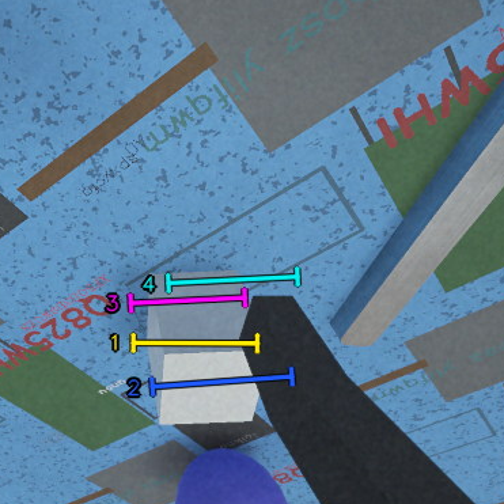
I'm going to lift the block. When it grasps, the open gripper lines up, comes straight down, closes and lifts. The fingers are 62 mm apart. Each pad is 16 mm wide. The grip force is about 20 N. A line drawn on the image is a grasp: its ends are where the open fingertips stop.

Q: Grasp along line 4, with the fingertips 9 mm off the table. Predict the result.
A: A finger hits the block on the way in.
